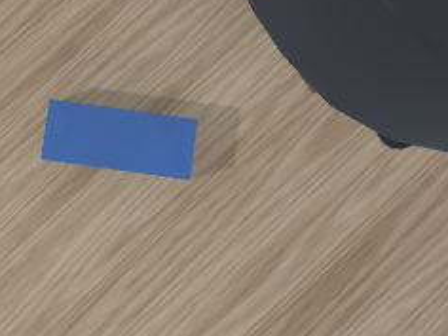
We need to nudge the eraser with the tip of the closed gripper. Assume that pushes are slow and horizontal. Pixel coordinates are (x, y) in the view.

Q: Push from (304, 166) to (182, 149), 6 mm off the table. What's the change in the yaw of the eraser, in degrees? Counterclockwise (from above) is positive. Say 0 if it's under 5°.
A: 0
